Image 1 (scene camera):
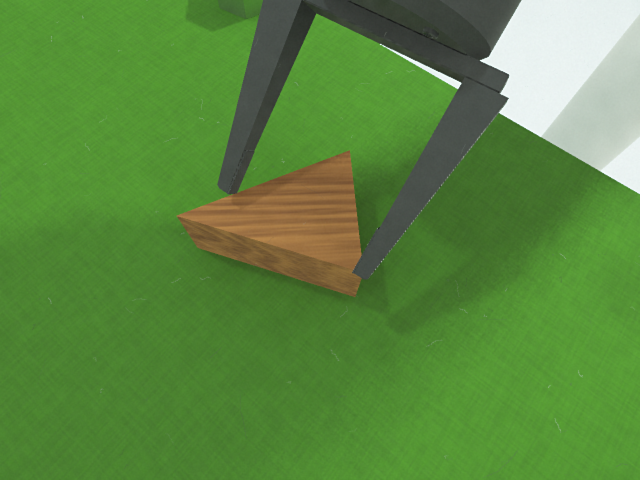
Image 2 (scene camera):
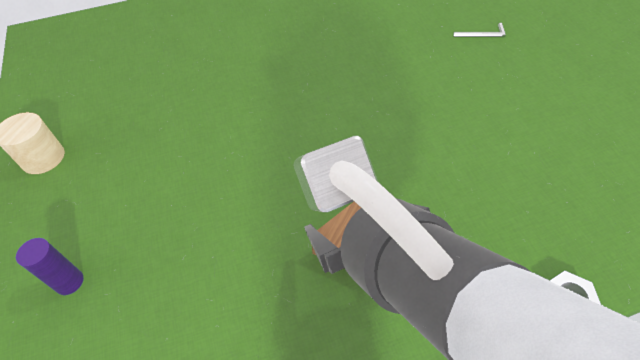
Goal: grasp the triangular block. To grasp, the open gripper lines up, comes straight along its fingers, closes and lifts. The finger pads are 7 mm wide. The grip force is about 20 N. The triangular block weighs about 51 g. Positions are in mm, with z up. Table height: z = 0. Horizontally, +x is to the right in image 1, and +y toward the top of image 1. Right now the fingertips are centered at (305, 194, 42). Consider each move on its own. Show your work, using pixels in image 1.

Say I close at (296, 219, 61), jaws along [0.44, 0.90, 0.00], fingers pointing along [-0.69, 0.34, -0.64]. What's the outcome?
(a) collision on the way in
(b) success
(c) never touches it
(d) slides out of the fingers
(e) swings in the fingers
Open fingertips: (224, 213) and (301, 98)
Their height above the table: 61 mm
Way in: clear.
Between the pads: nothing. They close 30 mm to the side of it.
Answer: c

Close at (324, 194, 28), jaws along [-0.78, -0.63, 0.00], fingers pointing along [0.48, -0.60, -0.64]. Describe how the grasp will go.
Open fingertips: (279, 285) and (385, 207)
Their height above the table: 28 mm
Way in: clear.
The fingers overlap it by 16 mm from their tips.
They meet a corner or a slope.
That's too steep for friction to hold.
Answer: It slips out of the fingers as they lift.
